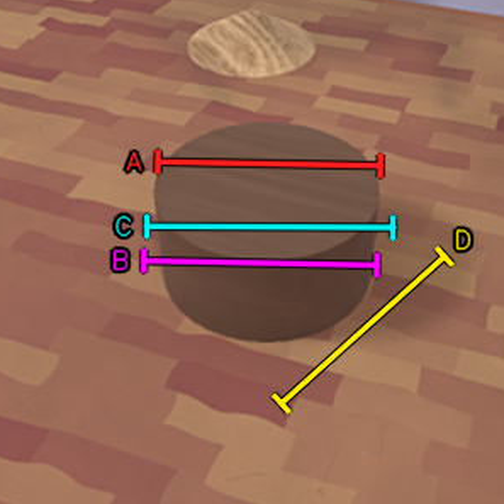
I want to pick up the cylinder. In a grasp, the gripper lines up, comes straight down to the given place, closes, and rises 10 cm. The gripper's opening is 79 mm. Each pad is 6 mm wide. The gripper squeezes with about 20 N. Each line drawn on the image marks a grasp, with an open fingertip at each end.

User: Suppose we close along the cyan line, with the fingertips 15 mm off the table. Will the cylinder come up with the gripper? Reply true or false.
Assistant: true
